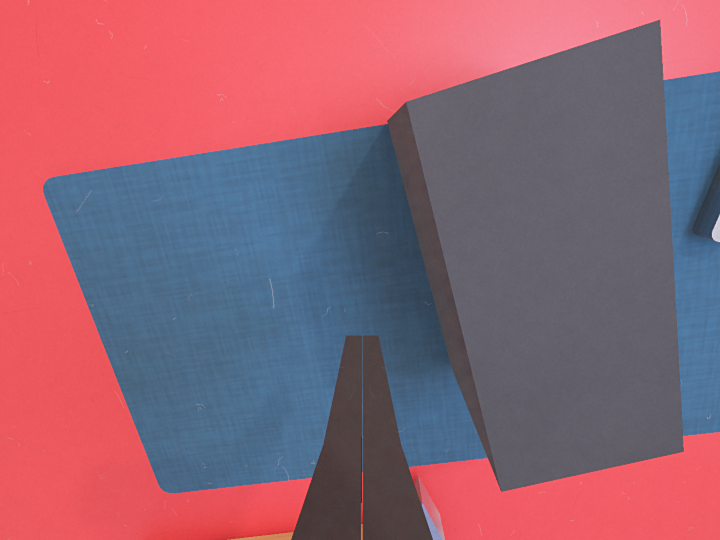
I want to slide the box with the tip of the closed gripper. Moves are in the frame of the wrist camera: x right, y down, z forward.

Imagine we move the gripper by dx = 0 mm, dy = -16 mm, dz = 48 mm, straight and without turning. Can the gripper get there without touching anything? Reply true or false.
true

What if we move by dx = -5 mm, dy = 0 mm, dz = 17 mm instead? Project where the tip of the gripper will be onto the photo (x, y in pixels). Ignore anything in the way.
(348, 339)

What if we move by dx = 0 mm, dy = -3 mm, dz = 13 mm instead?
(362, 334)

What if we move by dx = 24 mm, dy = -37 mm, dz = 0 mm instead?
(431, 243)

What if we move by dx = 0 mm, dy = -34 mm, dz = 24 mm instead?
(361, 253)

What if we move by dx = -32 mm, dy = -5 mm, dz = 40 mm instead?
(290, 319)

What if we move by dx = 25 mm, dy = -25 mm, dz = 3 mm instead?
(432, 277)

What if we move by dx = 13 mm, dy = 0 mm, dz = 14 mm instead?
(396, 340)

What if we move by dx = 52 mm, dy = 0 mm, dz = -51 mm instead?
(599, 394)
